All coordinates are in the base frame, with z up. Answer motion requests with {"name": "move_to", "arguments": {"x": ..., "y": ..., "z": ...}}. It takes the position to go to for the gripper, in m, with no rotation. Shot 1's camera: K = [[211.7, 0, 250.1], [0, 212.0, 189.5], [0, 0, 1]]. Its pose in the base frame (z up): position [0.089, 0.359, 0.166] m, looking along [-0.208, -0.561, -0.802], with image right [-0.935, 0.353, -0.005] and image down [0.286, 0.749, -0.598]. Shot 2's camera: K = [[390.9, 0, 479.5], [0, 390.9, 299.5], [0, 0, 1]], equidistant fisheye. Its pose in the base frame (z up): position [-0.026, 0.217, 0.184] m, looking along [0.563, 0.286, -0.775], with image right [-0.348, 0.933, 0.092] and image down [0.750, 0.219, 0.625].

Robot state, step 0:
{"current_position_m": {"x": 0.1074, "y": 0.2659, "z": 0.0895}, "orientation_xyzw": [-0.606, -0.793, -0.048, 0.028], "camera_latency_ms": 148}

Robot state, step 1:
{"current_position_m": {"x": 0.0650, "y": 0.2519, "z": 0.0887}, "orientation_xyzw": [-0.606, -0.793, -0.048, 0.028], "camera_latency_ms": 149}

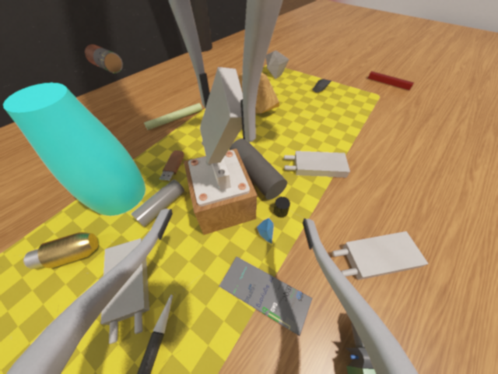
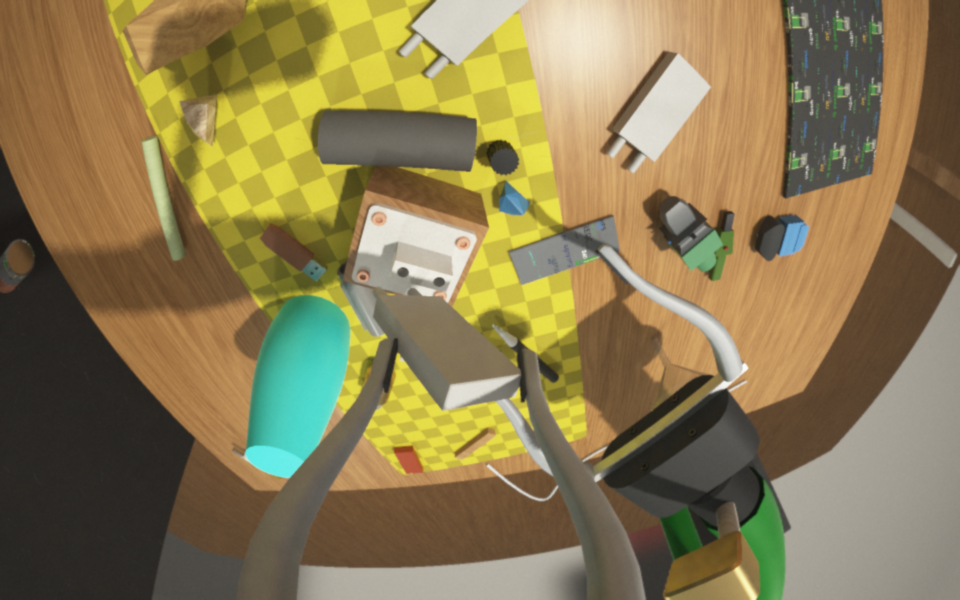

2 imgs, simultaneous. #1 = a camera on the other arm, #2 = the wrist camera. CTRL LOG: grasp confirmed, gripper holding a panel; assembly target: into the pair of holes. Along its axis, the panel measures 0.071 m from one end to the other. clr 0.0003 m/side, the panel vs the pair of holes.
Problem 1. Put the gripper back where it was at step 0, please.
{"name": "move_to", "arguments": {"x": 0.1074, "y": 0.2659, "z": 0.0895}}

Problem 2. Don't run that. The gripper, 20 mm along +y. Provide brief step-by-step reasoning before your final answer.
Now at {"x": 0.0650, "y": 0.2519, "z": 0.0887}
Move by {"x": 0.0000, "y": 0.0200, "z": 0.0000}
x: 0.0650 + 0.0000 = 0.0650
y: 0.2519 + 0.0200 = 0.2719
z: 0.0887 + 0.0000 = 0.0887
=> {"name": "move_to", "arguments": {"x": 0.0650, "y": 0.2719, "z": 0.0887}}

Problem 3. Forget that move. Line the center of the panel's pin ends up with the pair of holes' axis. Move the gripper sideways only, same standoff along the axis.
{"name": "move_to", "arguments": {"x": 0.0581, "y": 0.2619, "z": 0.0887}}

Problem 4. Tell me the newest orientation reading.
[-0.606, -0.793, -0.048, 0.028]
